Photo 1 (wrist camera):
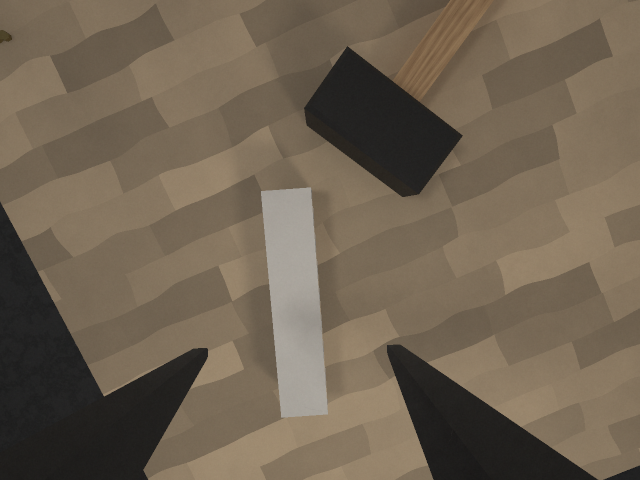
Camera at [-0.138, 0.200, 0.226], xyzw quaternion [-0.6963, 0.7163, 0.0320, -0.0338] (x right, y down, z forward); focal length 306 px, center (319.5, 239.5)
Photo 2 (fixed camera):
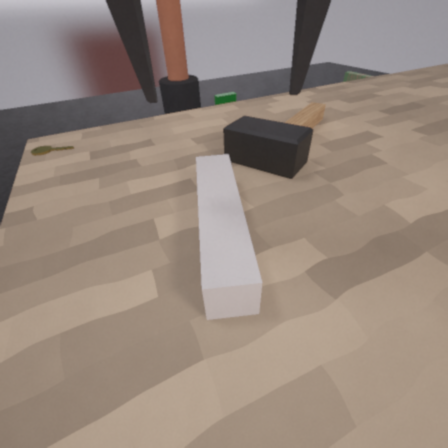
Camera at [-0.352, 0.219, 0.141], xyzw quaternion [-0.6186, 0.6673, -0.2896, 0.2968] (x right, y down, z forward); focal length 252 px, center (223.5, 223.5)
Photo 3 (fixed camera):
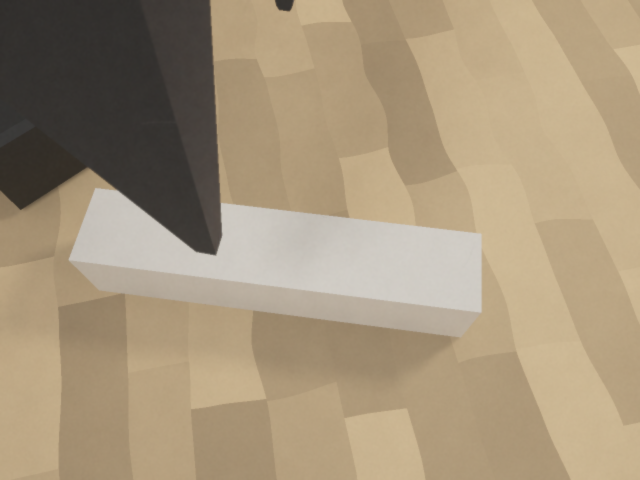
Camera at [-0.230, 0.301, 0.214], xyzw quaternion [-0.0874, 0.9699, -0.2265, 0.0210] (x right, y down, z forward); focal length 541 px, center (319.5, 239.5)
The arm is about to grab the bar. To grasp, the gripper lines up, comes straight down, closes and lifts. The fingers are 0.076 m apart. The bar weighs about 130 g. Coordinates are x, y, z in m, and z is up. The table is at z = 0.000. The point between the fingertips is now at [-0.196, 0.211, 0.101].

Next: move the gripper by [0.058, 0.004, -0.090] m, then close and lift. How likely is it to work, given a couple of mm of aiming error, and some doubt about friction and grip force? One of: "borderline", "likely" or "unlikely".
likely

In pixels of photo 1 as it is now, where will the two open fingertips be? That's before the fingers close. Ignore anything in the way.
[243, 214] and [352, 212]
